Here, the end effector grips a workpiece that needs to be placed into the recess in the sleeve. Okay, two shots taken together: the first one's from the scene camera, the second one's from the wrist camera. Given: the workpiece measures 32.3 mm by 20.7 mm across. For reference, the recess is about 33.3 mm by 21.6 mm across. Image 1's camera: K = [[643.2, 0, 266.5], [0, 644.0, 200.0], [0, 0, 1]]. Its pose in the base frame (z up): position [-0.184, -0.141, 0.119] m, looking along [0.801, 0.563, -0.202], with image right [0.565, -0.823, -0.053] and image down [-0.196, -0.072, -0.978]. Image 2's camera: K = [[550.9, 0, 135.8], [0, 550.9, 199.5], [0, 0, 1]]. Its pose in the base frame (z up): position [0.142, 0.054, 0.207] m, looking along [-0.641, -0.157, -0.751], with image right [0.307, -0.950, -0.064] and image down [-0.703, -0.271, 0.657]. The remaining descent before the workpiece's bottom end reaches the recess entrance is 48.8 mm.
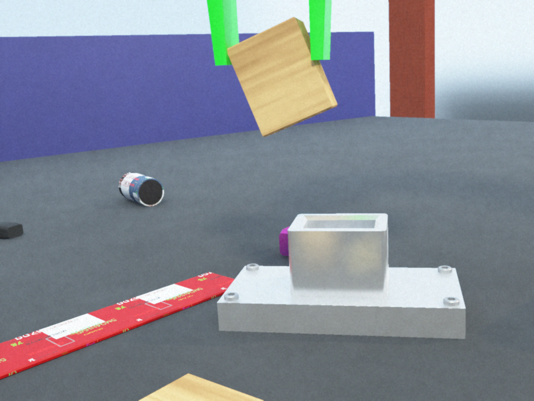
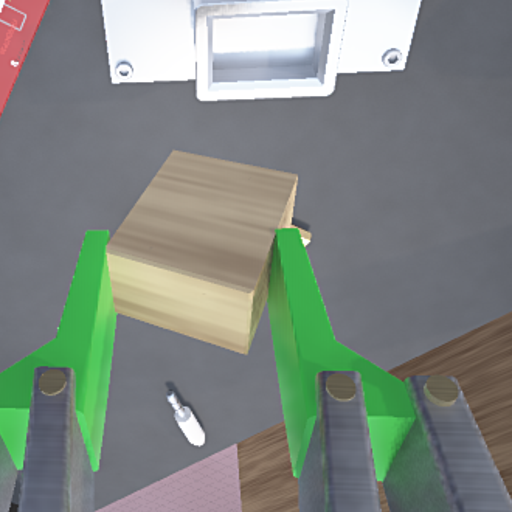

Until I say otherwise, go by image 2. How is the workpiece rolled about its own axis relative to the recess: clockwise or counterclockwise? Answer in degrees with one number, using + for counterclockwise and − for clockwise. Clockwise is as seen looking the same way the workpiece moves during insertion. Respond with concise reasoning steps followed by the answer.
Across its leading end, its midline runs from [177, 180] to [291, 205]
Matched to the recess, that would run from [177, 180] to [291, 204]
So it's rolled about 1° clockwise
Answer: -1
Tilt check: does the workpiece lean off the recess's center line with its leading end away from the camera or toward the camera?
Away
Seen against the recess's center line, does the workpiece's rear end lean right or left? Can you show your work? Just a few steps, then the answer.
Leading end at [232, 192]
30 mm back along its center line: [192, 269]
If it were straight, that would be at [241, 279]
The difference has a component of 46.2 px left
At about 4.46 px/mm, that's 46.2 / 4.46 = 10.4 mm
Its rear end leans asin(10.4 / 30) = 20° that way, so its leading end points right
Answer: Left
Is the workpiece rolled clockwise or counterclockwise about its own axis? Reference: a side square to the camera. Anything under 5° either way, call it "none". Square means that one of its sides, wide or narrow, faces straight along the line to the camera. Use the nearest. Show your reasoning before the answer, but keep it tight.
Across its leading end, its midline runs from [177, 180] to [291, 205]
Square to the camera, that would run from [179, 166] to [286, 219]
So it's rolled about 18° counterclockwise
Answer: Counterclockwise
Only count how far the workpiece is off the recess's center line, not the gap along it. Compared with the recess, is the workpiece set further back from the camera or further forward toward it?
Further back
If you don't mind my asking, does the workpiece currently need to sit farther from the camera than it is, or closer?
closer
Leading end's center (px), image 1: [301, 121]
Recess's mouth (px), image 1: [339, 221]
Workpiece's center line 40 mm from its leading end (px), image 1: [265, 35]
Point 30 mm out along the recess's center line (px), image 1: [337, 158]
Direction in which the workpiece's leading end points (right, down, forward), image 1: [0.39, 0.92, 0.08]
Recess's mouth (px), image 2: [267, 52]
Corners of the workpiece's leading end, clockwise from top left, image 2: [176, 151], [295, 174], [287, 233], [178, 207]
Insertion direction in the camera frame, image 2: [0.06, -0.66, 0.75]
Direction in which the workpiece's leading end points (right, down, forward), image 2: [0.42, -0.59, 0.69]
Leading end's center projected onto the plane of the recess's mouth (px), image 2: [222, 96]
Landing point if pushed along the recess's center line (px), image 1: [305, 229]
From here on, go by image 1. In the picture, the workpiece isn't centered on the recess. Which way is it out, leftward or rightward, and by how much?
Leftward, 15.4 mm
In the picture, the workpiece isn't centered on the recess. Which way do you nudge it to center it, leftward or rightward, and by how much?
Rightward, 15.4 mm
